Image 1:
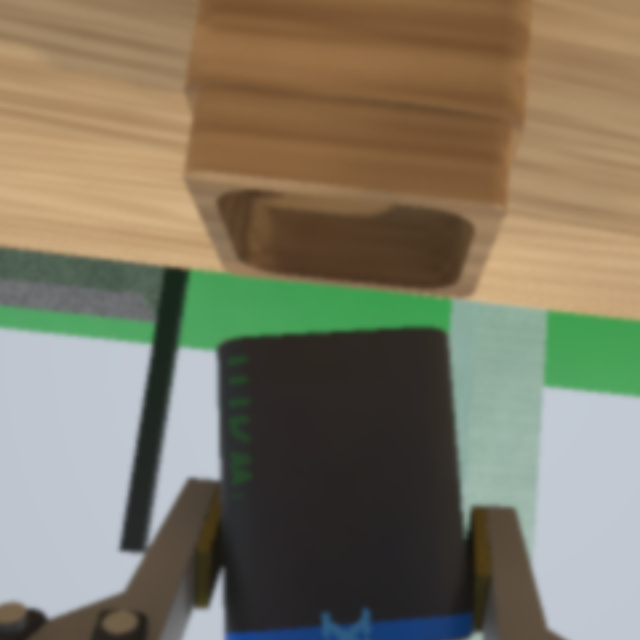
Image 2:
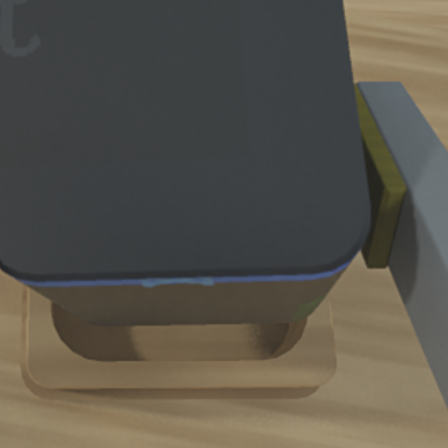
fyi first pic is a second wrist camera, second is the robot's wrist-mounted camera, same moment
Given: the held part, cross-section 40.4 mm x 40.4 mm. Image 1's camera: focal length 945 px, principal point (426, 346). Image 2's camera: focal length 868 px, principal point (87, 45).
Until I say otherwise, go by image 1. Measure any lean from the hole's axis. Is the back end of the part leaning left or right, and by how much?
Right, 9°

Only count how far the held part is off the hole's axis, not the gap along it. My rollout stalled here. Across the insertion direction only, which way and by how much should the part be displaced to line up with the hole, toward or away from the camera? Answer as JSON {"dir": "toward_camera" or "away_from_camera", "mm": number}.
{"dir": "toward_camera", "mm": 1.4}
